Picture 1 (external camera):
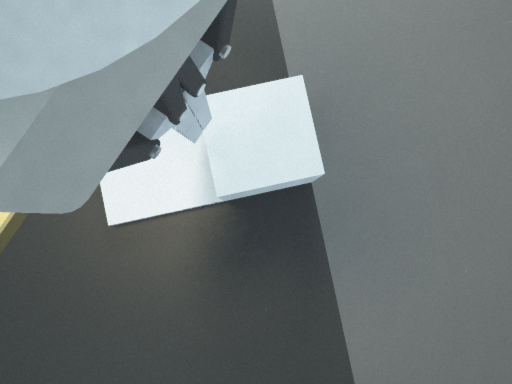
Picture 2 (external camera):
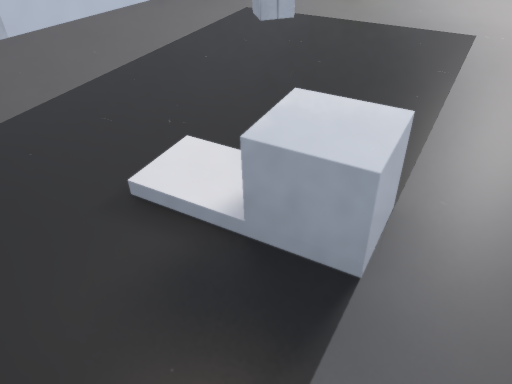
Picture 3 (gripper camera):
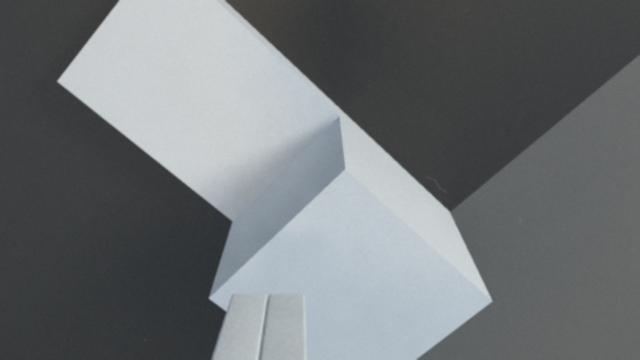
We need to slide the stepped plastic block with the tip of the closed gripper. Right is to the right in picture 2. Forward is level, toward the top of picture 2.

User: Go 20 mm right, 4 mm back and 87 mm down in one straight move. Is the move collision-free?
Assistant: No
